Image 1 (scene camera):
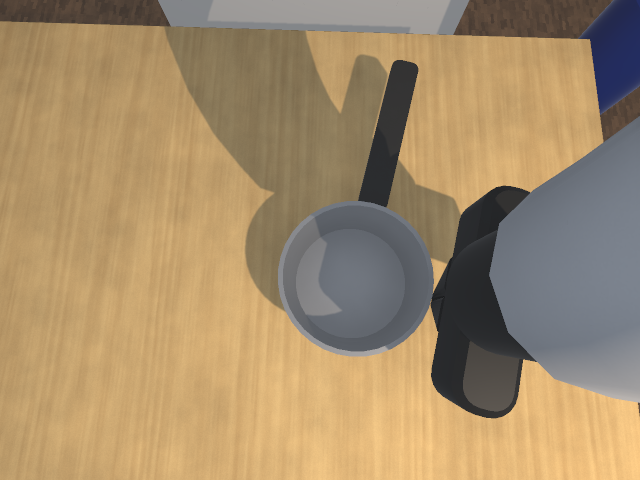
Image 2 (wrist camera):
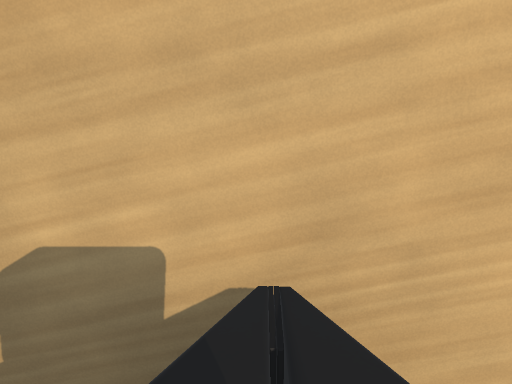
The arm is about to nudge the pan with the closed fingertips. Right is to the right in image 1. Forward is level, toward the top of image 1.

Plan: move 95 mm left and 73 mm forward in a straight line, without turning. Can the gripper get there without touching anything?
No.
